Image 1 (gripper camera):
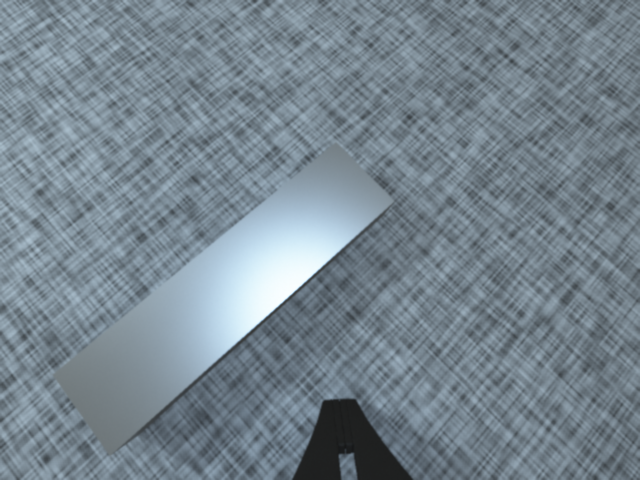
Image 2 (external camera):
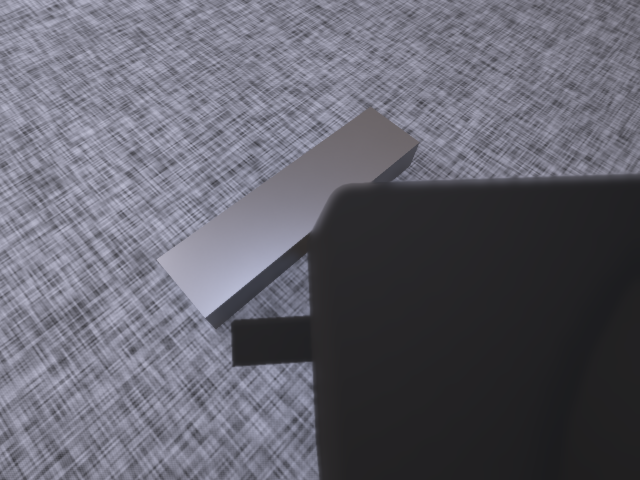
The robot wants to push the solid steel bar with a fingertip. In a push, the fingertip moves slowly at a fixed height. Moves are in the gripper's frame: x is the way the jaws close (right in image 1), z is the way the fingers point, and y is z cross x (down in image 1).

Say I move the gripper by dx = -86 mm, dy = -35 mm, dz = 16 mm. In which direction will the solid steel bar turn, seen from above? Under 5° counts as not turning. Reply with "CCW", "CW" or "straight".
CW

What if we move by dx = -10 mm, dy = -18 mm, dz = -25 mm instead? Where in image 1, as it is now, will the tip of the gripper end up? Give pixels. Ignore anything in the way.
(315, 411)

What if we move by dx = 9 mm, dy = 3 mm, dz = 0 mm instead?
(362, 408)
